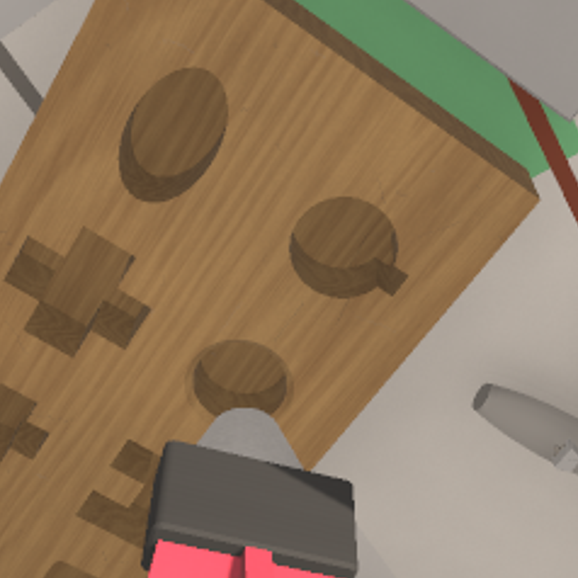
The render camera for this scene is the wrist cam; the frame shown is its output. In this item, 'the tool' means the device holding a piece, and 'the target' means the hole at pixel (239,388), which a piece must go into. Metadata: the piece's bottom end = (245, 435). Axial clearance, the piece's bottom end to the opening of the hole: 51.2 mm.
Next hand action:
Tilt the piece's back end 3° left and 6° toward the camera, pivoting on its tip. Move the piece 2.3 mm left and 23.0 mm away from the camera. Then slide it straight in.
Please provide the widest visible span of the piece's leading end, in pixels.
70 px
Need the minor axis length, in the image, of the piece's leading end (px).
53 px
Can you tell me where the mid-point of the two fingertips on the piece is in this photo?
(226, 552)
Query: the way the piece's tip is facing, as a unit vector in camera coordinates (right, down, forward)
[0.00, -0.66, 0.75]
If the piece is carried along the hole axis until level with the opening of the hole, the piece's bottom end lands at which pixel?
(264, 292)
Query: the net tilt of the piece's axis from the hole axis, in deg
6°
